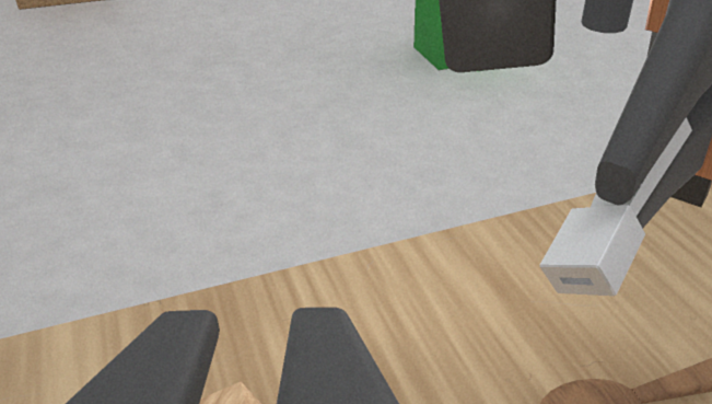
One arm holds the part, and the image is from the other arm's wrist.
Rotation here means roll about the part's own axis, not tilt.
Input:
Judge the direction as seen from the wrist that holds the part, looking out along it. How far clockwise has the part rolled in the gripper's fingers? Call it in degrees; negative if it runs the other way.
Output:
31
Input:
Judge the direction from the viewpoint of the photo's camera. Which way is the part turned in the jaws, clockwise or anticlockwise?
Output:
anticlockwise
